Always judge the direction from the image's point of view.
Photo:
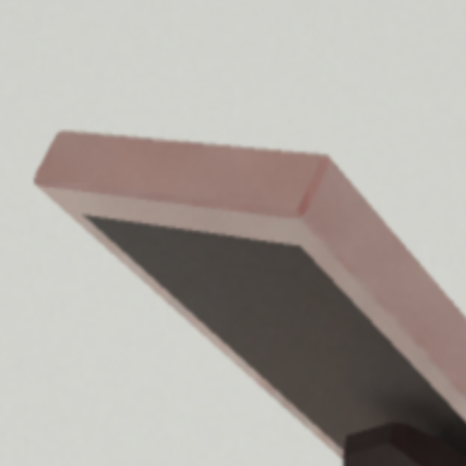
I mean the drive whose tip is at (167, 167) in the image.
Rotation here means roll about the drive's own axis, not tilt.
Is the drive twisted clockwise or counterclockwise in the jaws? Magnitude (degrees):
18 deg clockwise
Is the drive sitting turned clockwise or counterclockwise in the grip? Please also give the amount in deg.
18 deg clockwise
